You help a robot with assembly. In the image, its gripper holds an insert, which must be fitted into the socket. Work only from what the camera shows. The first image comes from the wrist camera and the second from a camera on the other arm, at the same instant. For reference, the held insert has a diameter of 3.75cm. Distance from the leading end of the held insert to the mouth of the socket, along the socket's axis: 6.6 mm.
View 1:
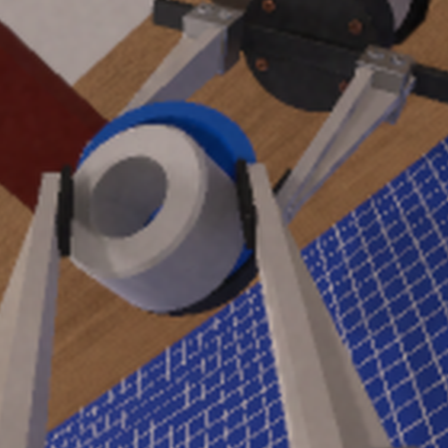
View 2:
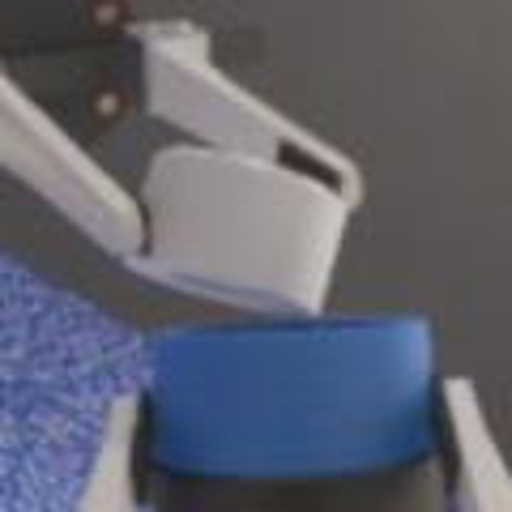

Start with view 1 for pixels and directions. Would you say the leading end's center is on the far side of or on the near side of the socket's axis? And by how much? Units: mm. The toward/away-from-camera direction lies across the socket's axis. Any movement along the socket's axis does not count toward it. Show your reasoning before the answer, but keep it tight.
View 1: leading end at (174, 236), socket at (164, 176)
View 2: leading end at (219, 289), socket at (287, 326)
Let g be the gap along the axis, d the offset away from view 1's camera, and s the offset to the right in view 1
s ≈ -2.1 mm
In view 1 it looks -14.3 mm out along the axis: 0.54 g + 0.84 d + 0.01 s = -14.3
In view 2 it looks 7.5 mm out along the axis: 1.0 g - 0.04 d - 0.04 s = 7.5
Solving: g = 6.6 mm, d = -21.2 mm
Final answer: Near side, 21.2 mm
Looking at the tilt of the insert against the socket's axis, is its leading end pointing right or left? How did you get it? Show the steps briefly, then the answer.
Leading end at (174, 236)
20 mm back along its center line: (130, 199)
If it were straight, that would be at (160, 193)
The difference has a component of 30.6 px left
At about 4.62 px/mm, that's 30.6 / 4.62 = 6.6 mm
Its tail end leans asin(6.6 / 20) = 19° that way, so its leading end points right
Final answer: Right
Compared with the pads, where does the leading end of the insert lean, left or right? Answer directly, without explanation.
Right
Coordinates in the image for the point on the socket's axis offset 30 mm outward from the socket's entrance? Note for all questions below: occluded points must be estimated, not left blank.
(143, 107)
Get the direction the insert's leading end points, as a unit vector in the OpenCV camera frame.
[0.47, 0.50, 0.73]
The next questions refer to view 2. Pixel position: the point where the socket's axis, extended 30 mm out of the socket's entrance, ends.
(279, 151)
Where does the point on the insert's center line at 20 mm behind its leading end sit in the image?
(248, 187)
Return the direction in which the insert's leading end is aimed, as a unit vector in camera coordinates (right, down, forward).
[-0.26, 0.96, -0.10]
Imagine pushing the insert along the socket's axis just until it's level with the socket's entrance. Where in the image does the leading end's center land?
(221, 324)
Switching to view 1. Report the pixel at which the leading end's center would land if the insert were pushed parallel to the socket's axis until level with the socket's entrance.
(178, 249)
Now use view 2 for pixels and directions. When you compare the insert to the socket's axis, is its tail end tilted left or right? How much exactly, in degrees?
Right, 18°
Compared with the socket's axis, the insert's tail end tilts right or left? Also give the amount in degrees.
Right, 18°
